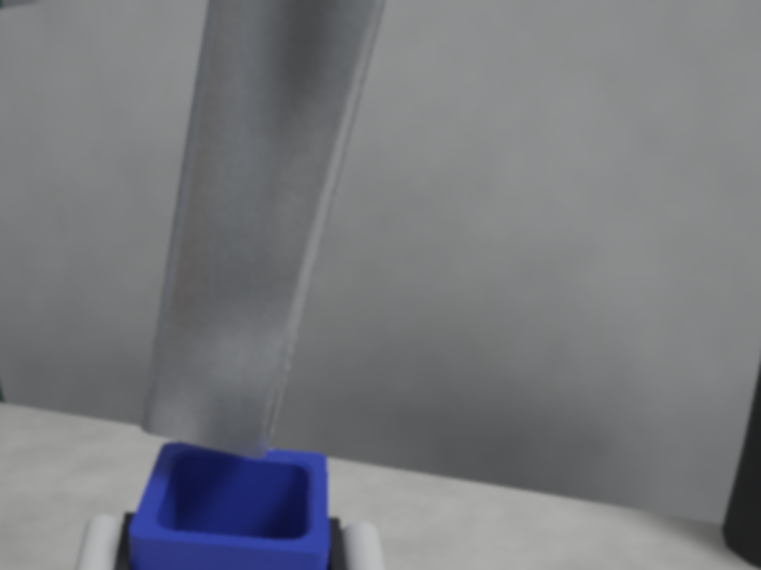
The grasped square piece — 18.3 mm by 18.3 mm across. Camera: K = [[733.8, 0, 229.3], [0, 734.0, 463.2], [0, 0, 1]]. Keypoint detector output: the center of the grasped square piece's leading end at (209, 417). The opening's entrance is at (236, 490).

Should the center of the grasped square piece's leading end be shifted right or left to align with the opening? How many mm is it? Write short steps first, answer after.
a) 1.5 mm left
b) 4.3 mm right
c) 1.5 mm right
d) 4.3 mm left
Tip at (209, 417), opening at (236, 490)
Gap along the axis ≈ 7.5 mm
Pushed straight in, it lands at (209, 461)
Its miss has a component of 28.5 px left
Scale that way ≈ 6.67 px/mm
Offset = 28.5 / 6.67 = 4.3 mm
Answer: b
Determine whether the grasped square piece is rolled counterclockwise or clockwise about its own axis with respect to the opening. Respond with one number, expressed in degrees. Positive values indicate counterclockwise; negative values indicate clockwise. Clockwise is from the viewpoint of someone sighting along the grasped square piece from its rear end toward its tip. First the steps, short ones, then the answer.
Across its tip, its midline runs from (150, 403) to (269, 431)
Matched to the opening, that would run from (150, 403) to (269, 431)
So it's rolled about 0°
Answer: 0
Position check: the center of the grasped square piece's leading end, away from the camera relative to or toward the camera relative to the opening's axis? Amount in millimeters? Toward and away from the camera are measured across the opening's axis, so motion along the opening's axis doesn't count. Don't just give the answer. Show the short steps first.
Tip at (209, 417), opening at (236, 490)
Gap along the axis ≈ 7.5 mm
Pushed straight in, it lands at (209, 461)
Its miss has a component of 28.9 px away from the camera
Scale that way ≈ 3.47 px/mm
Offset = 28.9 / 3.47 = 8.3 mm
Answer: Away, 8.3 mm
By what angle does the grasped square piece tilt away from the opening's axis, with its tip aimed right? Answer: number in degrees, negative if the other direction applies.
-10
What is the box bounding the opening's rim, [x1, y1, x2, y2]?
[151, 450, 309, 539]
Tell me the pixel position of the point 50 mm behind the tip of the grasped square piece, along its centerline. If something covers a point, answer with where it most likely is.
(290, 39)
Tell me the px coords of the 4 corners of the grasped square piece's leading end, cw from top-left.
(161, 379), (272, 405), (265, 461), (137, 431)
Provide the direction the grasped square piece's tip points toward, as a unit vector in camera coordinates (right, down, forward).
[-0.20, 0.84, 0.50]
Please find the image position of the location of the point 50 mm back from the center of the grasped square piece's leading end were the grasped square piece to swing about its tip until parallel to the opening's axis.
(217, 29)
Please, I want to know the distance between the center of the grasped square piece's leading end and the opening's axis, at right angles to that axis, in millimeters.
9.4 mm
